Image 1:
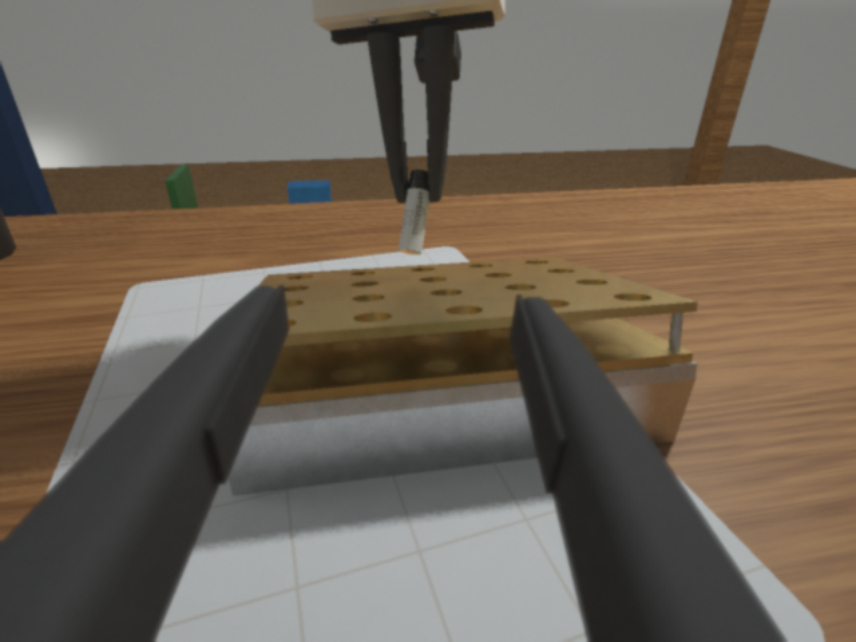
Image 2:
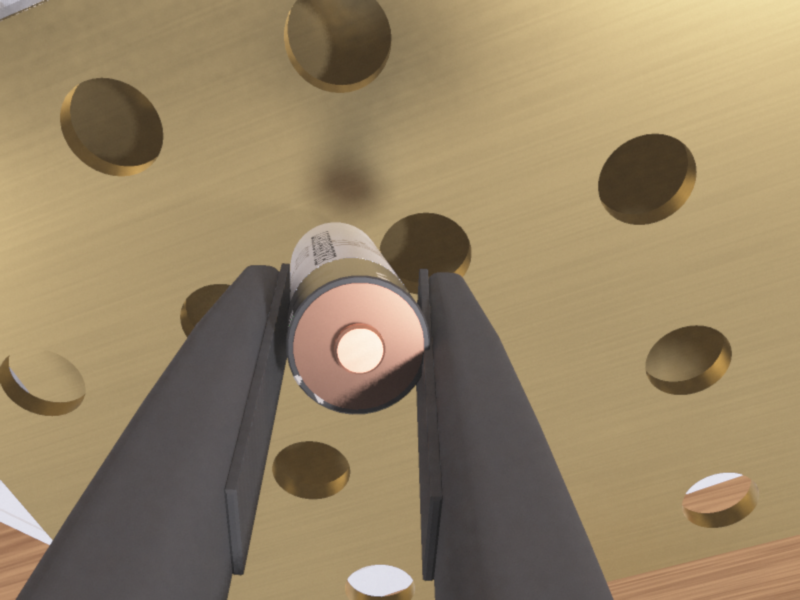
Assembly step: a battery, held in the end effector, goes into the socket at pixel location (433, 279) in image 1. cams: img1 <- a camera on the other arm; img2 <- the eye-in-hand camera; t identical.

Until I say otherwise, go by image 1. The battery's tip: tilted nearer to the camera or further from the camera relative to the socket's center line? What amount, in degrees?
17° nearer
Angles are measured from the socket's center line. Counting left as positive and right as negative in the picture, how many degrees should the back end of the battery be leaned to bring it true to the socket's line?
11°
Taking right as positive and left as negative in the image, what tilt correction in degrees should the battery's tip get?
11°
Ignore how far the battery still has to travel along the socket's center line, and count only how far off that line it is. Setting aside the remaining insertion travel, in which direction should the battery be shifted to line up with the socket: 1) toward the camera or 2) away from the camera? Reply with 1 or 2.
1
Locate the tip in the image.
[409, 252]
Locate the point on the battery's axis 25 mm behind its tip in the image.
[415, 212]
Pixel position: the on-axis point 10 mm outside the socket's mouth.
[432, 262]
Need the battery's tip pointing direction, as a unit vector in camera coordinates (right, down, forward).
[-0.15, 0.99, -0.06]
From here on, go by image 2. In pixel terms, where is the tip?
[335, 266]
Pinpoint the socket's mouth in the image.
[425, 255]
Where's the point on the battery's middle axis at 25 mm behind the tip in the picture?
[344, 297]
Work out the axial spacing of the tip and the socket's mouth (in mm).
15.5
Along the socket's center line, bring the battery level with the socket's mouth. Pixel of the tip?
[341, 225]
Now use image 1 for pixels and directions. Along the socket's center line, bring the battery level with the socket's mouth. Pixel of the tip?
[411, 277]
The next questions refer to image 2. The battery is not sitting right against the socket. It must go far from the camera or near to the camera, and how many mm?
Far from the camera, by 5.5 mm.
